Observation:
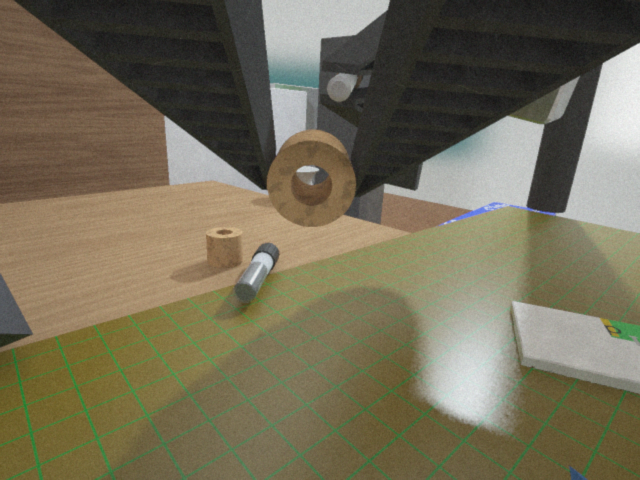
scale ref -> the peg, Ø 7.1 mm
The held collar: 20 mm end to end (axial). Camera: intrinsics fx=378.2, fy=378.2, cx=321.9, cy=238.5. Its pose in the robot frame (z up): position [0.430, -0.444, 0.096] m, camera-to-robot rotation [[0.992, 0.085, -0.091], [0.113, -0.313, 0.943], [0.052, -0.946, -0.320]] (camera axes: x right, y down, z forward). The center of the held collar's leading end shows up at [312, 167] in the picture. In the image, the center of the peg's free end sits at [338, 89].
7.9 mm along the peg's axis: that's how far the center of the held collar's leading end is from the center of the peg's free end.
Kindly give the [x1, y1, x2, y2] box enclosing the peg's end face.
[331, 80, 346, 97]

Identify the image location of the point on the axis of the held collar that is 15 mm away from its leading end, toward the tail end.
[311, 180]

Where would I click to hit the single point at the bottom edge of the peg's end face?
[338, 97]

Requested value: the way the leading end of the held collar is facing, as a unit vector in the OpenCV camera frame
[-0.01, -0.40, 0.92]

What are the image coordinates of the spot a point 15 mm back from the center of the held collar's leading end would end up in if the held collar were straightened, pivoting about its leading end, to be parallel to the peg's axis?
[304, 183]

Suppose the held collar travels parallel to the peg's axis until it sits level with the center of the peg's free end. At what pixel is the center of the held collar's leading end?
[316, 161]

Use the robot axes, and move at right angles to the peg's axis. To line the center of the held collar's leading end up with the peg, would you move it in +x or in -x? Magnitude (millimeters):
6.0 mm +x

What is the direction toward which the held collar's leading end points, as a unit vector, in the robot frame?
[-0.12, 0.99, 0.08]

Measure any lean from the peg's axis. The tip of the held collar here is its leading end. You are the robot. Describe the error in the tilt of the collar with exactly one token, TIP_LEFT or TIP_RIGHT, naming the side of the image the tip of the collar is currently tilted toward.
TIP_LEFT

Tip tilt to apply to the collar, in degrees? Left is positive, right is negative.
-7.2°

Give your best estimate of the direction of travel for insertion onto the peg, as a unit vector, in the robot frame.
[0.00, 0.99, 0.14]

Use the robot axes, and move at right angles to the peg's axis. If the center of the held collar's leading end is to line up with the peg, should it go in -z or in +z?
+z

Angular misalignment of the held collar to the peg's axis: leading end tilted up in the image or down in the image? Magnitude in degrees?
2.9° down

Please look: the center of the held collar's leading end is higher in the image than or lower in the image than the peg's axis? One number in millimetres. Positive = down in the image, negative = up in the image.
21.5

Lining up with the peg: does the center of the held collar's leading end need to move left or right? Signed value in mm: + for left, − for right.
-6.8

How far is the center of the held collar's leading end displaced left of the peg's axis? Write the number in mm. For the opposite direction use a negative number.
6.8
